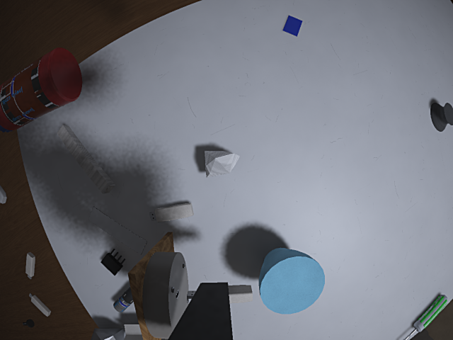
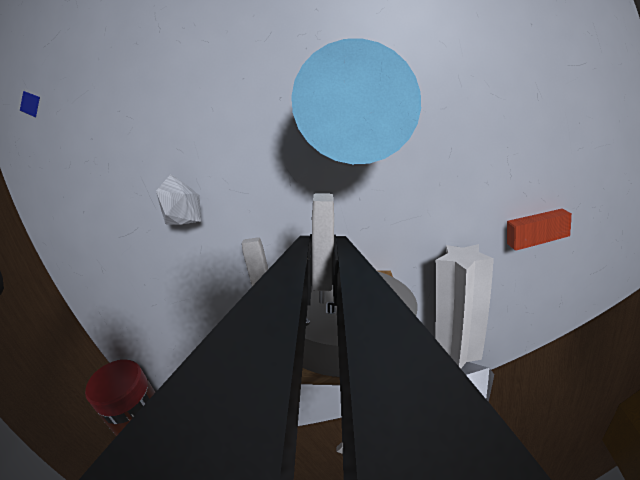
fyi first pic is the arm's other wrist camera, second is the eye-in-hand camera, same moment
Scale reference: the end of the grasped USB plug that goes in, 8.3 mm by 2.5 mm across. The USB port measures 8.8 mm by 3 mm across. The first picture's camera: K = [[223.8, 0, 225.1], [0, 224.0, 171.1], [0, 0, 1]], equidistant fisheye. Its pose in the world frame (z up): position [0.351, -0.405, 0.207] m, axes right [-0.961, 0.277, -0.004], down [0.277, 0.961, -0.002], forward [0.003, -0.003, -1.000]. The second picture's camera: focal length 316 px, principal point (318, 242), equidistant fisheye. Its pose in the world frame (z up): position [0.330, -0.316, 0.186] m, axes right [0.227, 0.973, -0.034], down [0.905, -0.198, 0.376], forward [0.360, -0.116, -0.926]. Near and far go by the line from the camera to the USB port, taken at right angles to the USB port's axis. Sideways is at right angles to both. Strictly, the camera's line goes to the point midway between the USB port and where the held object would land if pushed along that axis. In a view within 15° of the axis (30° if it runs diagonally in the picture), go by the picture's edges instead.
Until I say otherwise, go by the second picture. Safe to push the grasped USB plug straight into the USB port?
No. Shift the grasped USB plug 3.8 mm to the right and 6.1 mm away from the viewer. Then slide it straight in.
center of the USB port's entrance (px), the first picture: (177, 294)
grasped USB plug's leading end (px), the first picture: (187, 294)
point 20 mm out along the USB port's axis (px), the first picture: (205, 294)
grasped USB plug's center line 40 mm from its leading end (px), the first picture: (248, 293)
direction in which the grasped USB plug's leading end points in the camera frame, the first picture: [-1.00, 0.05, 0.00]
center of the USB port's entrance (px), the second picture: (330, 307)
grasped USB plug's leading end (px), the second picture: (322, 298)
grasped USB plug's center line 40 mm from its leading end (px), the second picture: (323, 203)
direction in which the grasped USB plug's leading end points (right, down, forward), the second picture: [0.00, 0.93, 0.38]
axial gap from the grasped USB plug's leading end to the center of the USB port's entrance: 8.6 mm
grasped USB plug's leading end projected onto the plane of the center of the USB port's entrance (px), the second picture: (321, 315)
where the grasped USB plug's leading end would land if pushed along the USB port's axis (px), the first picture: (175, 294)
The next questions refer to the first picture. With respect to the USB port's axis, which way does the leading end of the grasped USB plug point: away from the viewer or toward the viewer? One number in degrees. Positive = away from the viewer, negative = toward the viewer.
0.1
